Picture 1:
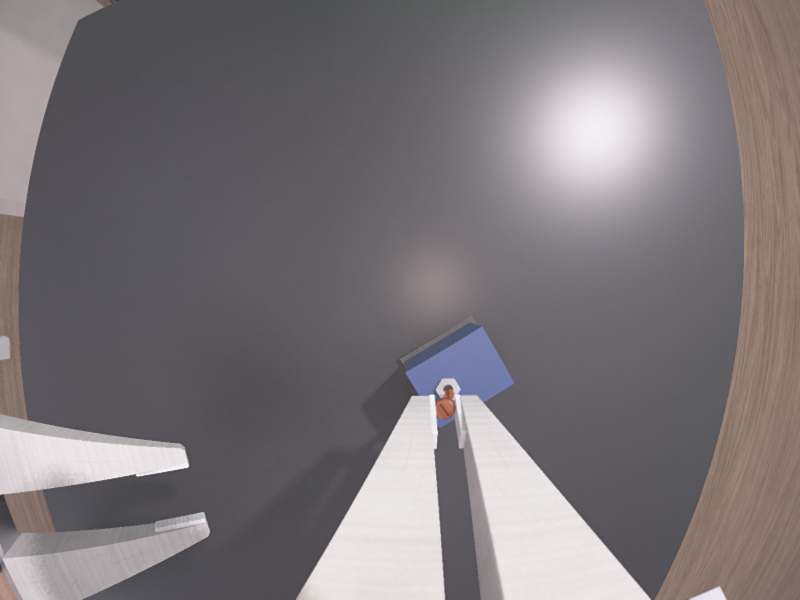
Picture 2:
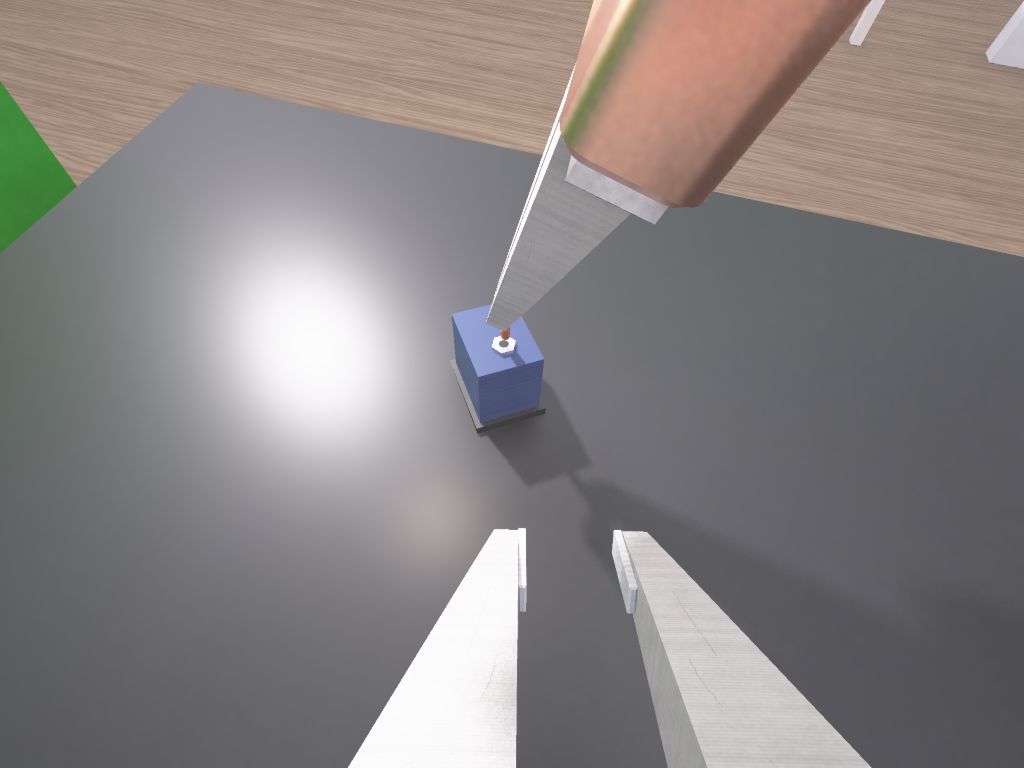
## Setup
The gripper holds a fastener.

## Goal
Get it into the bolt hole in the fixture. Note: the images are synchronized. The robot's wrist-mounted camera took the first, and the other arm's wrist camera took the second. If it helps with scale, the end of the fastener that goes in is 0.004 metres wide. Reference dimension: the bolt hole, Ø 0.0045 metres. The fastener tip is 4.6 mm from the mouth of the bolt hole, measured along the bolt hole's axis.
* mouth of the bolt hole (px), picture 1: (448, 389)
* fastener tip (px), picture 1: (449, 393)
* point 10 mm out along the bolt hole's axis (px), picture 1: (450, 395)
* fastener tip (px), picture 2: (505, 336)
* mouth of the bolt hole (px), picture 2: (503, 343)
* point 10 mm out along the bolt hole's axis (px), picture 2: (504, 327)
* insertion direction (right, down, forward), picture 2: [-0.02, 0.60, 0.80]
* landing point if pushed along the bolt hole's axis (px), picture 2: (505, 343)
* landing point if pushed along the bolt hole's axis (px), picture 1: (448, 390)

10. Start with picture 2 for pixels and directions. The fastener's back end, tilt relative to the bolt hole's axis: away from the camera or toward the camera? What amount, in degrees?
Hard to tell from this view: probably between 16° toward and 15° away. I'd look again from closer, or from another side.

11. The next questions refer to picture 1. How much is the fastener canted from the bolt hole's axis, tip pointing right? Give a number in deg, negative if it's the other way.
+10
